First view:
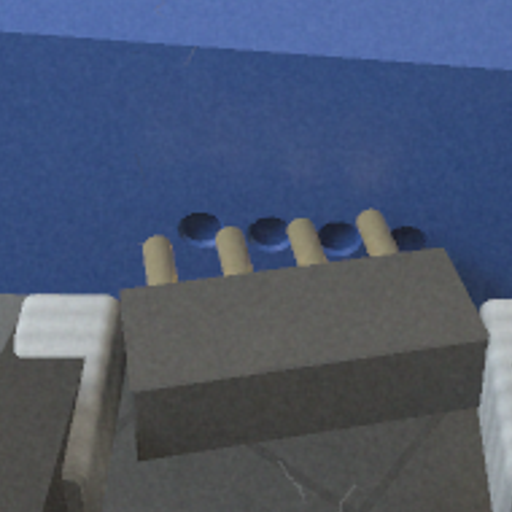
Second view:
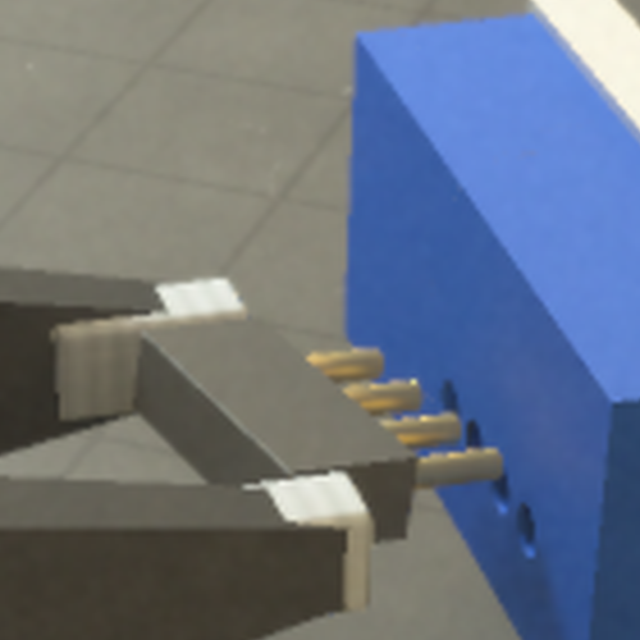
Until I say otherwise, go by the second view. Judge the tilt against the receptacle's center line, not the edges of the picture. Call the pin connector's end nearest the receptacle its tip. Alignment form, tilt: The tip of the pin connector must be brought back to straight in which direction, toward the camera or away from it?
The tip must be brought back 14.4° toward the camera.
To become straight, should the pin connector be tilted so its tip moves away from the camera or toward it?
It should be tilted so its tip moves toward the camera.
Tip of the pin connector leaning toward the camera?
No
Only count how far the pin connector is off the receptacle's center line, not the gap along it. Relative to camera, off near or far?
Far
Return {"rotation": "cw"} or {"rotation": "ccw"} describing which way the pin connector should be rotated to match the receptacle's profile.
{"rotation": "cw"}
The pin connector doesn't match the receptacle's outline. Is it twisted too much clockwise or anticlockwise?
anticlockwise
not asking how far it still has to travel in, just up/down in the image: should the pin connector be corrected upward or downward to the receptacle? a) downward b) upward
a
